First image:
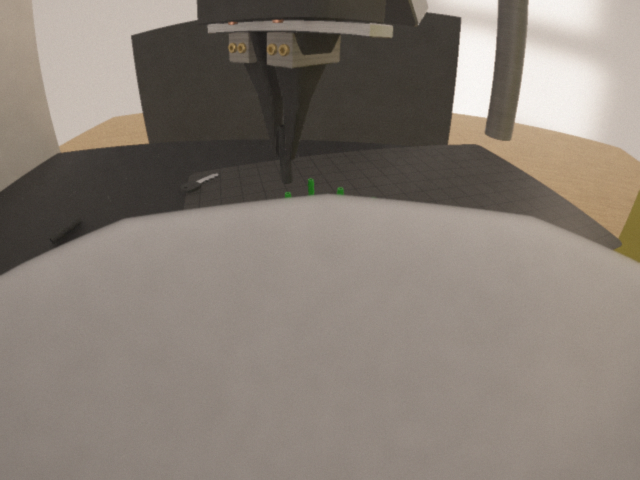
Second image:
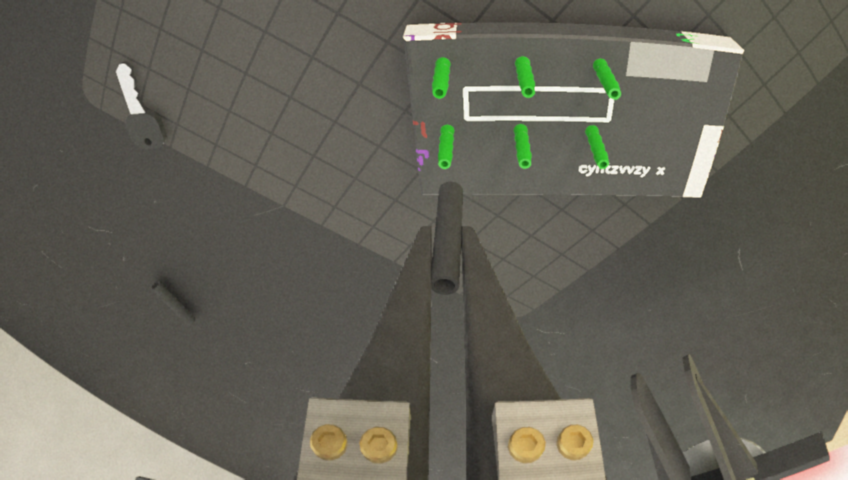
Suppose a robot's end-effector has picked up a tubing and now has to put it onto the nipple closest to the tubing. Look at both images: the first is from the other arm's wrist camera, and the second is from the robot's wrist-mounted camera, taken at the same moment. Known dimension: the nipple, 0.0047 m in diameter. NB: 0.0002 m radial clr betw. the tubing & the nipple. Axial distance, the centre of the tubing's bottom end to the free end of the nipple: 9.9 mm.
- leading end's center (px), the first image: x=287, y=181
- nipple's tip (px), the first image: x=287, y=193
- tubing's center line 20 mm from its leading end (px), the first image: x=285, y=151
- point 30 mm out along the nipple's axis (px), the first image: x=284, y=149
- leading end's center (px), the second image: x=451, y=190
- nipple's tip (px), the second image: x=444, y=164
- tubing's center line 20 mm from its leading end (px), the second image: x=447, y=238
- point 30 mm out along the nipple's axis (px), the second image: x=438, y=231
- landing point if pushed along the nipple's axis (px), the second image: x=452, y=170
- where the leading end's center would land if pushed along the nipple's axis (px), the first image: x=288, y=195
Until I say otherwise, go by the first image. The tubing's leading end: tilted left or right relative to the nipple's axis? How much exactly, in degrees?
0.0°
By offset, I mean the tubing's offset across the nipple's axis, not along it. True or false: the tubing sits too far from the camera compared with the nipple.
False
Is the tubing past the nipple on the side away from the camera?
No
